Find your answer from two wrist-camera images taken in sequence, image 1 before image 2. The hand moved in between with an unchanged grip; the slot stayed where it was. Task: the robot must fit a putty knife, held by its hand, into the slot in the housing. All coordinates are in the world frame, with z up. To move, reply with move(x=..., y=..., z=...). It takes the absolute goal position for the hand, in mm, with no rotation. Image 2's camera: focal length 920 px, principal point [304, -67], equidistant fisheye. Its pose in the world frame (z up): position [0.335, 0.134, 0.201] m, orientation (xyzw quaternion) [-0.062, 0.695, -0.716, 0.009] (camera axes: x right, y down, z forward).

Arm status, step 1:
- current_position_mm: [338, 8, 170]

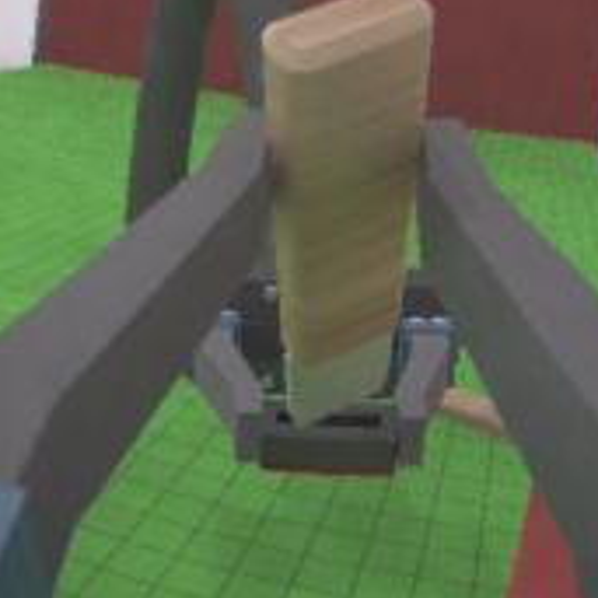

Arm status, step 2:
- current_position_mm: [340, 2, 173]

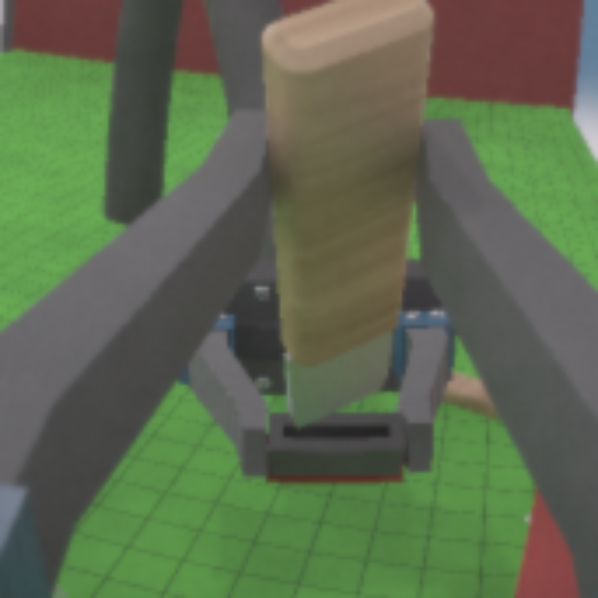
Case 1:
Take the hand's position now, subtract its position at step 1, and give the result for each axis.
[2, -6, 3]
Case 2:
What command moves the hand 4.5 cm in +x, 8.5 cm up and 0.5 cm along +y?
move(x=385, y=7, z=258)
